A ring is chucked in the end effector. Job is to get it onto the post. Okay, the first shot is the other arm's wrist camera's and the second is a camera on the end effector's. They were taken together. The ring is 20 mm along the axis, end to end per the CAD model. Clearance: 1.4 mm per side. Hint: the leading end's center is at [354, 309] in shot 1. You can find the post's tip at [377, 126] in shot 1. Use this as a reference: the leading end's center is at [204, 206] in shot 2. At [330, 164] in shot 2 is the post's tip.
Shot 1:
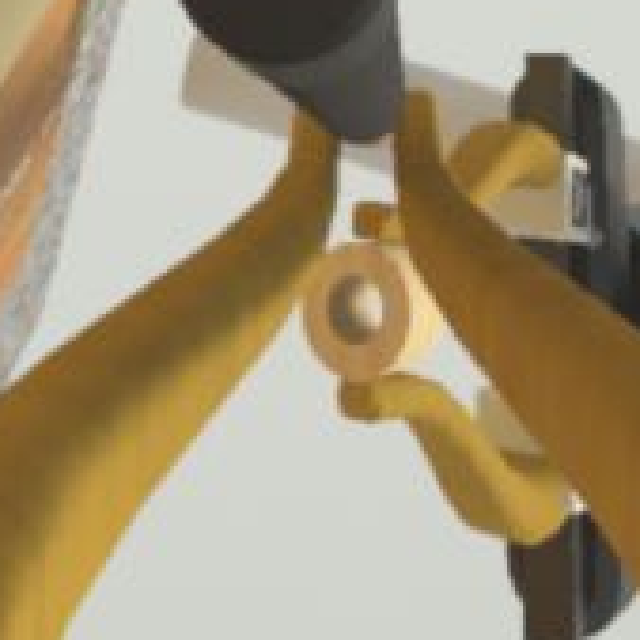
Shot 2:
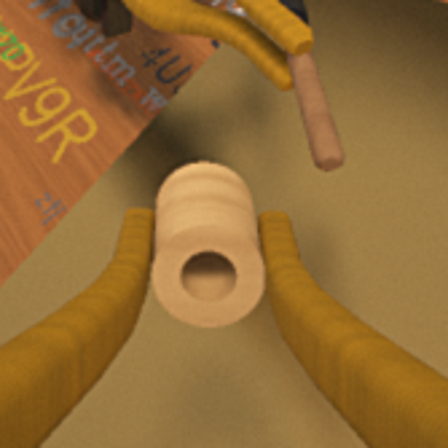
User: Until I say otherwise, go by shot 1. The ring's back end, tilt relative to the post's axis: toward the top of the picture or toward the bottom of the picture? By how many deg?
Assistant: 2° down
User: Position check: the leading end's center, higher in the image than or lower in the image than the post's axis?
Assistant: lower
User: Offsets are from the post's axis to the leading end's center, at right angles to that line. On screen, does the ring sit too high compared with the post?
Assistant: No
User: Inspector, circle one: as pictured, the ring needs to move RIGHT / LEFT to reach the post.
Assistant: Right
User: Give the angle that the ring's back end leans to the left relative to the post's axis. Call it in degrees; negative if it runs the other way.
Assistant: -16
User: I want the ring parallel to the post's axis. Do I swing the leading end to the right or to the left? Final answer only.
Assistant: right
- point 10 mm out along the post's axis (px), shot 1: [379, 131]
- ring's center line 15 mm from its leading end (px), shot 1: [384, 305]
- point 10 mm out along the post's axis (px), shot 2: [342, 204]
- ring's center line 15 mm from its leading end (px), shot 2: [207, 256]
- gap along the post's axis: 8.4 mm
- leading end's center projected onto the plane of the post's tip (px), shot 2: [202, 173]
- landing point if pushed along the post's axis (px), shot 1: [351, 314]
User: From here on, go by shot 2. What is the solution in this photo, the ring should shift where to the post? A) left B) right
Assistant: B
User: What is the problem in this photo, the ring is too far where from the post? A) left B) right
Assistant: A
